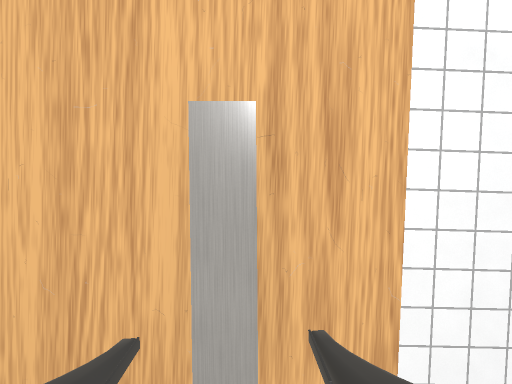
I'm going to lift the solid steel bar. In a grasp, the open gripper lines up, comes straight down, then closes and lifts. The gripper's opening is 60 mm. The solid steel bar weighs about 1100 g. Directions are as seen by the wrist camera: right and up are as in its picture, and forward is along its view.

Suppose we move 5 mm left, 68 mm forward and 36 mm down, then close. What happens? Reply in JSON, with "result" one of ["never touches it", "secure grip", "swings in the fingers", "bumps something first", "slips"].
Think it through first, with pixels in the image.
Open fingertips: (171, 355) and (280, 350)
Their height above the table: 14 mm
Way in: clear.
The fingers overlap it by 14 mm from their tips.
Width at the pads: 33 mm
Once gripped, the pads press on it head-on.
Weight: about 1100 g
Center of mass: (225, 241), 62 mm horizontally from the middle of where it's gripped
That's more twist than the pads can resist.
Answer: {"result": "swings in the fingers"}
